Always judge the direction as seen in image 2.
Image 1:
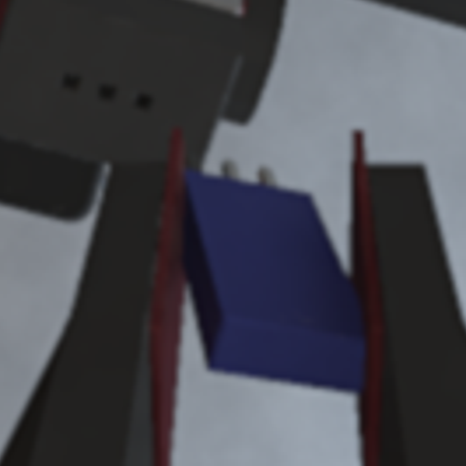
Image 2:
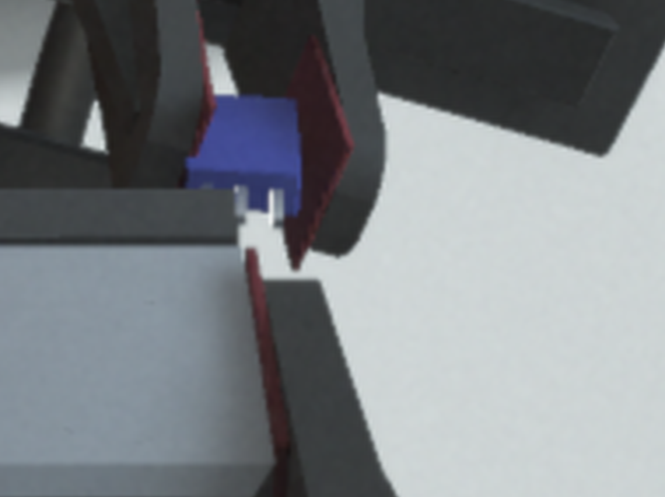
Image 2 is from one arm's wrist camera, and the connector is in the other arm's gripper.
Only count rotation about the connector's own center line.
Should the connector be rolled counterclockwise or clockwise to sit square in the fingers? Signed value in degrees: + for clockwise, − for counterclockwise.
15
